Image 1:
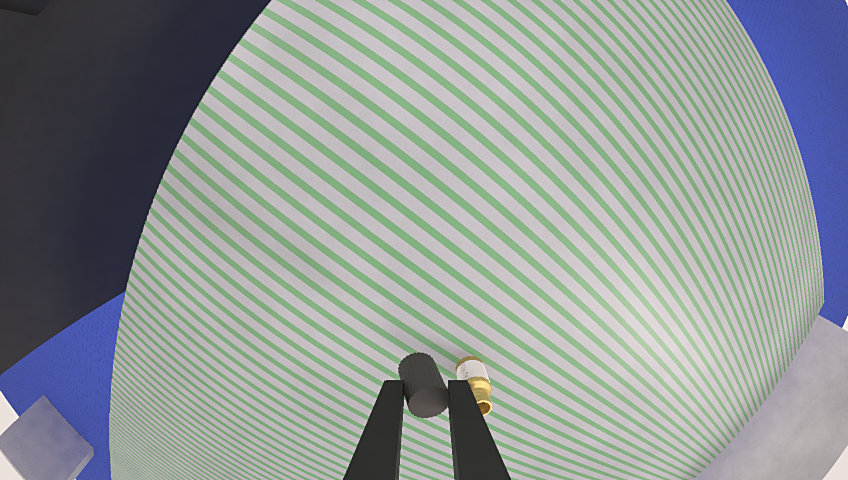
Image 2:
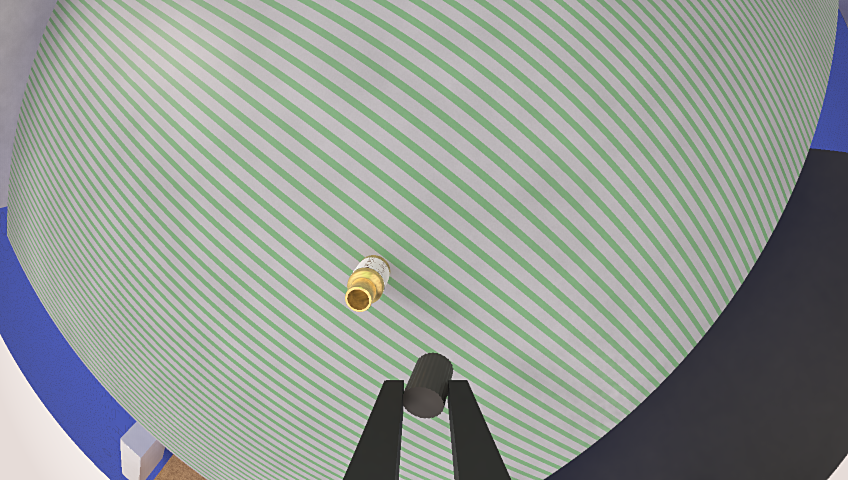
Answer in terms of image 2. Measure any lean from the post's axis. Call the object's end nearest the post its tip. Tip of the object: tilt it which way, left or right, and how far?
10° to the left
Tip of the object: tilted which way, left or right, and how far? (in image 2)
10° to the right
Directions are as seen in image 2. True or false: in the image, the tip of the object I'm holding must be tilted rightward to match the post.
False
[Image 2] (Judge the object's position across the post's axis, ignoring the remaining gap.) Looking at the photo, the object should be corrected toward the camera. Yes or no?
Yes
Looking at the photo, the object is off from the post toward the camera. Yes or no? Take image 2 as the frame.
No
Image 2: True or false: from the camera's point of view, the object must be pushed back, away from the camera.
False
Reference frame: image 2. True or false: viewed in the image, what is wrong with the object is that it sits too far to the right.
True
